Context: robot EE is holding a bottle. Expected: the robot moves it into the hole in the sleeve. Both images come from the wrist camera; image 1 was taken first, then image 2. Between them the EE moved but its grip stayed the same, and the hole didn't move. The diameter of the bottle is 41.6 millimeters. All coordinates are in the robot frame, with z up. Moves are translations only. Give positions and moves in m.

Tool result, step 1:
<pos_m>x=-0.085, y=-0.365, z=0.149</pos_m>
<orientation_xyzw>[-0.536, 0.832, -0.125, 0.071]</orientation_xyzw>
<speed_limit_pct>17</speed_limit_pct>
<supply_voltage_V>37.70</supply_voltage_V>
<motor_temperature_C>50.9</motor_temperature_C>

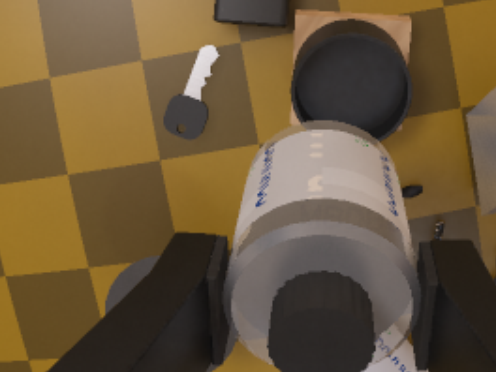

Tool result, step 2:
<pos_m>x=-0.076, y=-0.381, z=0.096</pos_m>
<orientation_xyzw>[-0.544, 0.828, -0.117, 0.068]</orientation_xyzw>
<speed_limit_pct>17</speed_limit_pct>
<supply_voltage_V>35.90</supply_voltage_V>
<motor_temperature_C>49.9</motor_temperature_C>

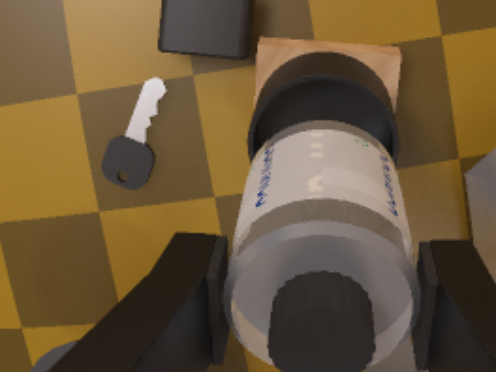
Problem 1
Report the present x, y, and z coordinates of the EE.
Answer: x=-0.076, y=-0.381, z=0.096
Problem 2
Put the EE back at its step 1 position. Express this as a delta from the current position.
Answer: x=-0.009, y=0.016, z=0.053
